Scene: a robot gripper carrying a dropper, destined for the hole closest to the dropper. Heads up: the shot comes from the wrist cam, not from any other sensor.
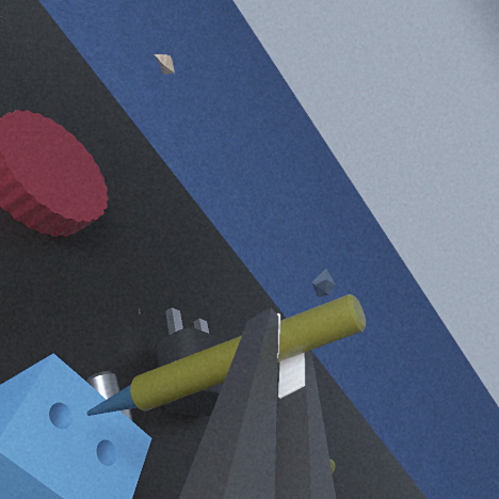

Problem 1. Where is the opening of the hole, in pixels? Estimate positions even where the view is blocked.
[60, 415]
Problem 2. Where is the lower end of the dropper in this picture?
[88, 413]
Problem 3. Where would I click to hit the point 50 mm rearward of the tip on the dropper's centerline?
[236, 357]
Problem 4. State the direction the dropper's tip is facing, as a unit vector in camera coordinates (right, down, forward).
[-0.90, 0.38, 0.20]
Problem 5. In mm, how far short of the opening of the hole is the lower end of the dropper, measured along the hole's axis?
8.4 mm
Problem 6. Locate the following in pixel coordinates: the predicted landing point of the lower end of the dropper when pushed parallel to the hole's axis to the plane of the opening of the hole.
[67, 425]
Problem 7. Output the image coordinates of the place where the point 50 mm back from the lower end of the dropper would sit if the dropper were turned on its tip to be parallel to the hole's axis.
[226, 336]
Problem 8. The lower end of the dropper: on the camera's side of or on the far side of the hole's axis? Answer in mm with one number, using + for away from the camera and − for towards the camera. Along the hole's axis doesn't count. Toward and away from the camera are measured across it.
0.5
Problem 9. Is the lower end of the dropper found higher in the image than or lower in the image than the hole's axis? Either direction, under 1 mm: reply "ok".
Lower
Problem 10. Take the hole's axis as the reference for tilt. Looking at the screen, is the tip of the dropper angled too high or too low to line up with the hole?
Too high
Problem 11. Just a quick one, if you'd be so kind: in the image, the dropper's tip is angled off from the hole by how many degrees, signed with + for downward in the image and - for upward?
-7°
